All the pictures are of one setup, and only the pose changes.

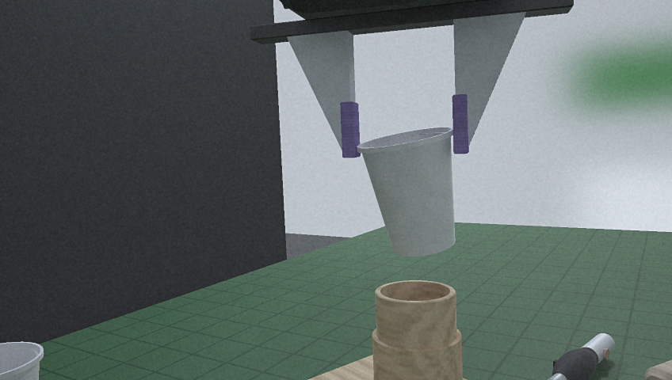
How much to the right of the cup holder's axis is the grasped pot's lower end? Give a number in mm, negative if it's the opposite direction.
4.4
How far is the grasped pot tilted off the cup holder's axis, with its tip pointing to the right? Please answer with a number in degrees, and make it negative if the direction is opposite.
8.1
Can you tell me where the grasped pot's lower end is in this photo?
(423, 245)

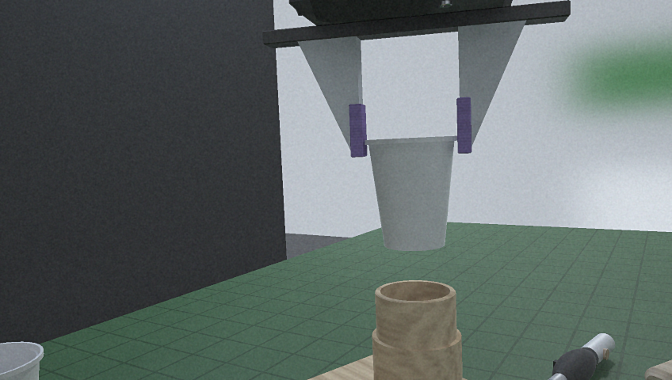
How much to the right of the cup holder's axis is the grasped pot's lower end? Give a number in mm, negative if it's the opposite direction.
0.4
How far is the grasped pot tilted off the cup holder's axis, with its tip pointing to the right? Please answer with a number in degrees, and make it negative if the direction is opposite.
0.1
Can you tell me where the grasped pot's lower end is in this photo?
(414, 244)

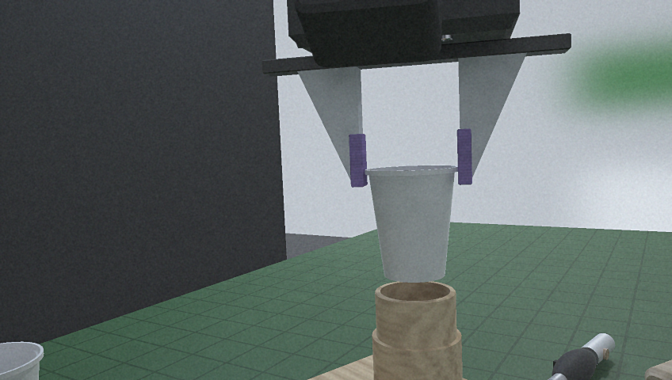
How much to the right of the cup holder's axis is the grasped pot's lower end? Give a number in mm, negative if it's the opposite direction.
0.0
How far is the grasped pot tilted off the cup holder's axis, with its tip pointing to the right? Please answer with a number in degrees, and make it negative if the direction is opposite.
0.0
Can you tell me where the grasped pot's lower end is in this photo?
(414, 274)

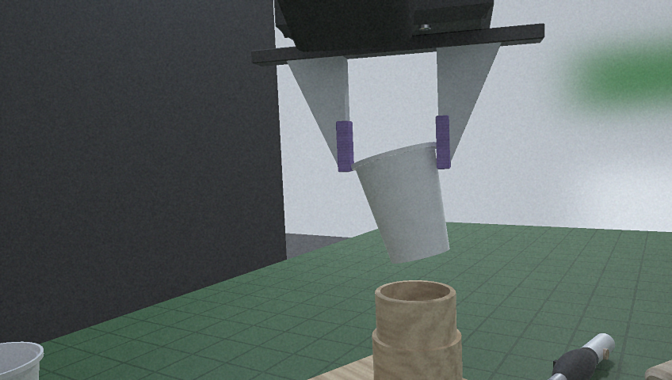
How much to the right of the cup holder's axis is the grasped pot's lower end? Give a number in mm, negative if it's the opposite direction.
2.9
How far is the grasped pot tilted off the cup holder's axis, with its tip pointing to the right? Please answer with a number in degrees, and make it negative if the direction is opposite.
13.0
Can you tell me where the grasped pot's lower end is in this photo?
(420, 255)
